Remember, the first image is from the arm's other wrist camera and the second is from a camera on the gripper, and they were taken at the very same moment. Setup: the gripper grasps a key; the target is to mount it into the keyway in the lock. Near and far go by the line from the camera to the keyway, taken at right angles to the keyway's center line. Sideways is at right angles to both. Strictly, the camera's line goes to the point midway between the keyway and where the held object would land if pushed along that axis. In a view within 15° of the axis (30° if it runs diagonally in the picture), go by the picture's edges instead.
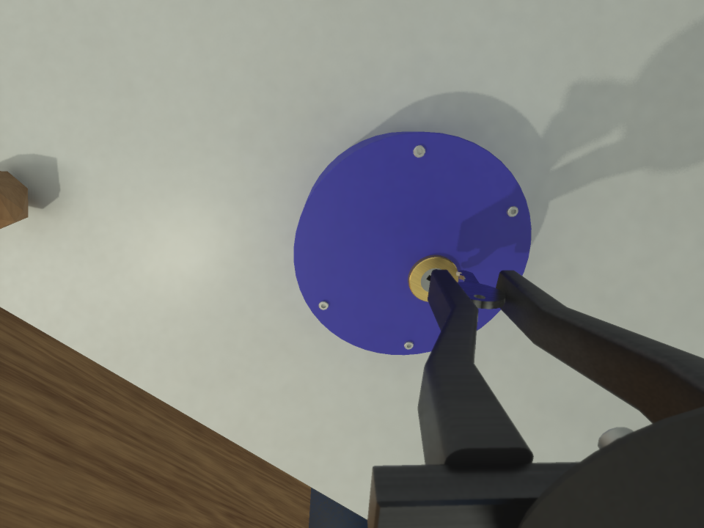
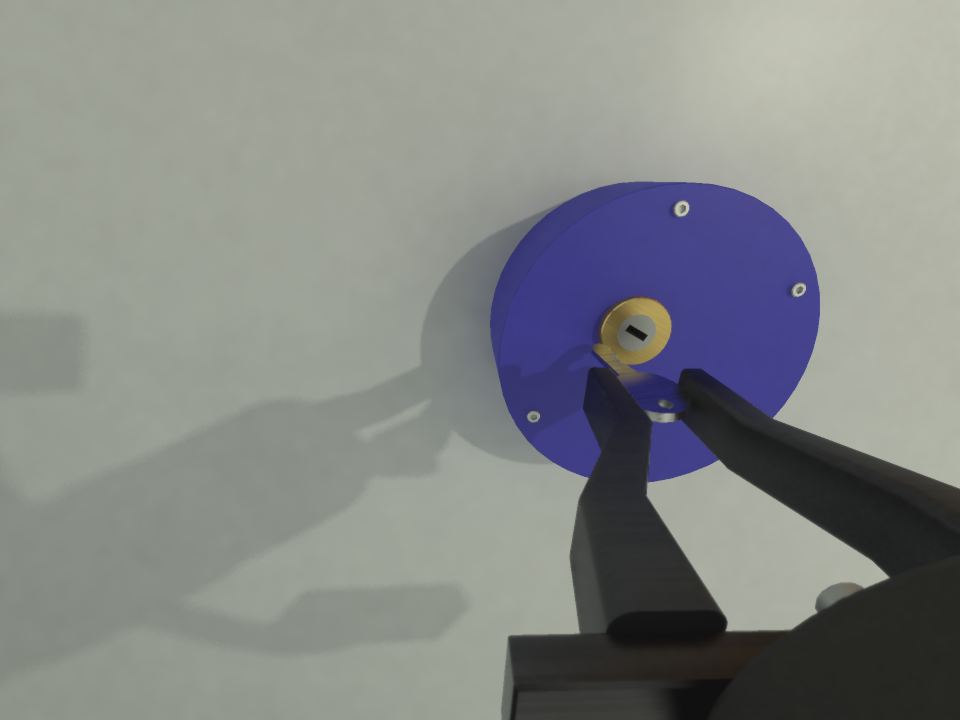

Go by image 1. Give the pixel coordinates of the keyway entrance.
x=434, y=280
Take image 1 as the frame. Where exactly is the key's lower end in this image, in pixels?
x=463, y=272
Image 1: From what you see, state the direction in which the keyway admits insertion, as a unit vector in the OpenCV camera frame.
[-0.04, -0.38, 0.92]
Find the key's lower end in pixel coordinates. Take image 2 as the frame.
x=596, y=346
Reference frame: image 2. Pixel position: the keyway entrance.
x=636, y=332
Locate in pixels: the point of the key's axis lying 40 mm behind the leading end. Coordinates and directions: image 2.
x=674, y=417
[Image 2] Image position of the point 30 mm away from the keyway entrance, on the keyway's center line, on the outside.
x=679, y=369
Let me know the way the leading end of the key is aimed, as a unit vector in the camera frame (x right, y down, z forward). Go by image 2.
[-0.27, -0.49, 0.83]
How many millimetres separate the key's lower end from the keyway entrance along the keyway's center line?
0.5 mm
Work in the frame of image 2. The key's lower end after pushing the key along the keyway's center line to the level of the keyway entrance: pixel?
x=596, y=345
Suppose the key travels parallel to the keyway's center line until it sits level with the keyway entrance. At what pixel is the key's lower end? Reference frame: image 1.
x=462, y=271
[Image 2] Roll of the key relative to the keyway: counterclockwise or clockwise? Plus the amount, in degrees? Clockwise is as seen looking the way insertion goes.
Counterclockwise, 28 deg
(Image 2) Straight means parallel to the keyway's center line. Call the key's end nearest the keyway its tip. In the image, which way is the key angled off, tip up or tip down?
Tip up
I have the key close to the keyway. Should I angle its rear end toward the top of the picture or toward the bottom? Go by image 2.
Top
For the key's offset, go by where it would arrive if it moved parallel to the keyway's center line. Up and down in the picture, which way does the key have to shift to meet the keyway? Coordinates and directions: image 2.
Up
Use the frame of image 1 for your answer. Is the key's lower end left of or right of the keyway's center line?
Right
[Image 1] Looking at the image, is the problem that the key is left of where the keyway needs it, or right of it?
It's right of it.
